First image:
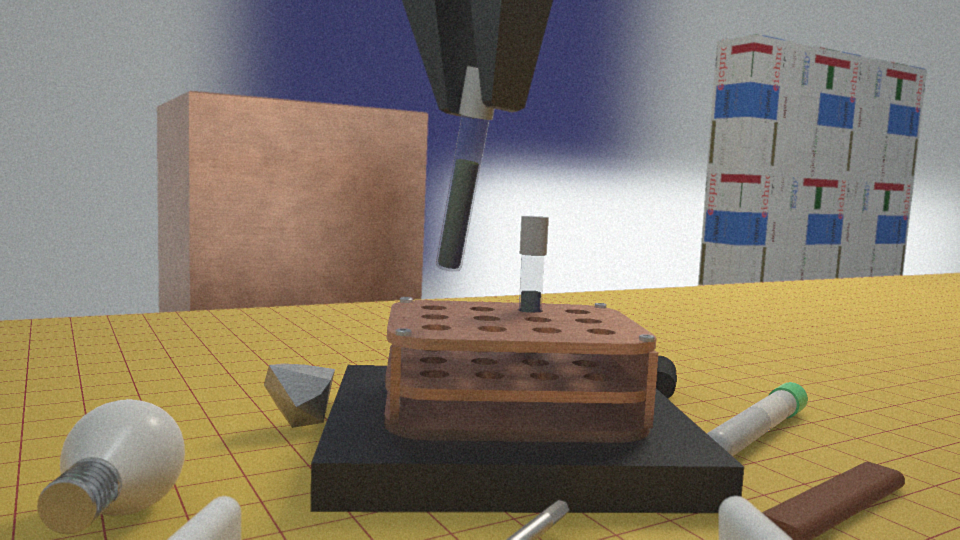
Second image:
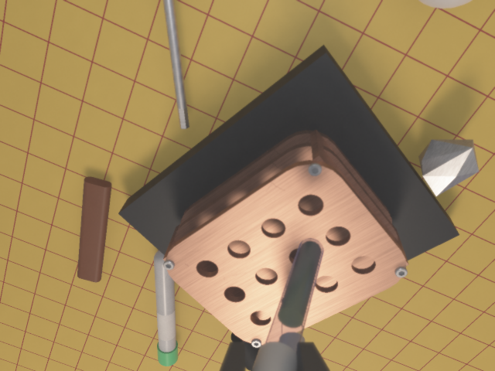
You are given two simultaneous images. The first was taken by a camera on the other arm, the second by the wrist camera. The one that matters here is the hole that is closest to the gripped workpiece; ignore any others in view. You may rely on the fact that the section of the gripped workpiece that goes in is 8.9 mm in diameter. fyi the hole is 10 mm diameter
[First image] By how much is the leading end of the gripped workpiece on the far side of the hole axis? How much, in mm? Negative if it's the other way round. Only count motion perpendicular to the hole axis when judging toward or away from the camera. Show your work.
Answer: The first image: tip at [448, 267], hole at [436, 327]
The second image: tip at [311, 247], hole at [310, 205]
Let g be the gap along the axis, d the offset away from the first image's camera, and s the offset to the right in the first image
s ≈ 3.3 mm
In the first image it looks 20.0 mm out along the axis: 0.98 g + 0.2 d = 20.0
In the second image it looks 15.1 mm out along the axis: 0.54 g + 0.72 d + 0.43 s = 15.1
Solving: g = 19.5 mm, d = 4.4 mm
So: 4.4

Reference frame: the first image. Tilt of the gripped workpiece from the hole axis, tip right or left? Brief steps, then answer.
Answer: Tip at [448, 267]
50 mm back along its center line: [475, 118]
If it were straight, that would be at [454, 115]
The difference has a component of 20.8 px right
At about 3.11 px/mm, that's 20.8 / 3.11 = 6.7 mm
Its rear end leans asin(6.7 / 50) = 8° that way, so its tip points left
So: left

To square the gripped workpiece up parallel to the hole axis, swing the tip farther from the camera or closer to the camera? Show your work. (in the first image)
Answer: If it were straight, the gripped workpiece would be seen about 83° from end-on
It's seen about 74° from end-on
Its rear end leans 83 - 74 = 9° closer to the camera, so its tip points farther from the camera
So: closer
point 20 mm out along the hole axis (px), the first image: [438, 267]
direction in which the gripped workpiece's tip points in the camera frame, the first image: [-0.18, 0.94, 0.27]
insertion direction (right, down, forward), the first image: [-0.04, 0.99, 0.12]
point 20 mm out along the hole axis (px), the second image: [312, 236]
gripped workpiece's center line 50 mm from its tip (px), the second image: [279, 355]
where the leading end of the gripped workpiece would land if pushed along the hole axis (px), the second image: [309, 216]
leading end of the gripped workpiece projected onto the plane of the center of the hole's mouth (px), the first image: [446, 325]

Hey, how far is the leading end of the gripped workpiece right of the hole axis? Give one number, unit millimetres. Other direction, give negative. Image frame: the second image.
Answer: -0.6
